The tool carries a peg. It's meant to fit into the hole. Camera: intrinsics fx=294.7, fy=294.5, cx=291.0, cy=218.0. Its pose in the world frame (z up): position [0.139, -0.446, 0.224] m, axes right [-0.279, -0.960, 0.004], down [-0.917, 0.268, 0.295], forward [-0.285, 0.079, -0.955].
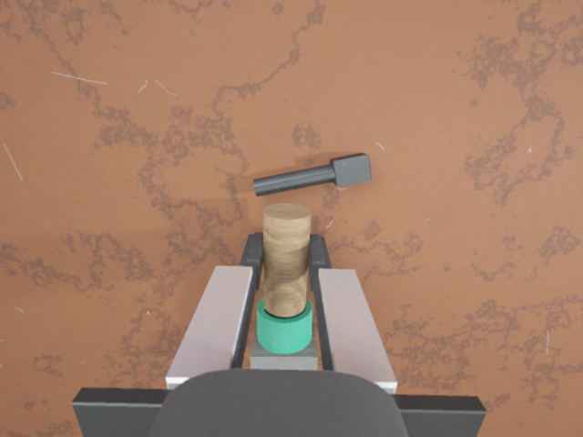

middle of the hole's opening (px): (284, 305)
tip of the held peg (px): (284, 302)
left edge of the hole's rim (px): (262, 306)
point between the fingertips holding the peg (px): (286, 246)
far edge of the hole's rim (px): (284, 294)
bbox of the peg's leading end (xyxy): [263, 290, 305, 316]
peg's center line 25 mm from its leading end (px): (285, 273)
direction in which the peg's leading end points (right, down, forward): [-0.03, 0.93, 0.37]
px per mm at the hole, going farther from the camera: 0.8
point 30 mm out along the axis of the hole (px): (284, 270)
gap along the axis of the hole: 4.3 mm
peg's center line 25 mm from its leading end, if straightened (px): (284, 272)
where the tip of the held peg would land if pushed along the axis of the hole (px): (284, 307)
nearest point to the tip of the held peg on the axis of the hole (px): (284, 300)

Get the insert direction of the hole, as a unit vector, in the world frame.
[-0.96, 0.29, 0.00]

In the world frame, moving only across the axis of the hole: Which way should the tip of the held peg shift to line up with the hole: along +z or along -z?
-z

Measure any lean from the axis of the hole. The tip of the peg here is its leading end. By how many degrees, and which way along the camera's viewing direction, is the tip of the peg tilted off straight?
4.8° away from the camera

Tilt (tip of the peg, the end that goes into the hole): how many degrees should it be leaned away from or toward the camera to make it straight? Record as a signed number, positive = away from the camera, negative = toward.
-4.8°

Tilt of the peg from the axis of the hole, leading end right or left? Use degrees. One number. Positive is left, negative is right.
+1.5

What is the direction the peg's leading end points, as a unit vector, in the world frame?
[-0.95, 0.31, -0.08]
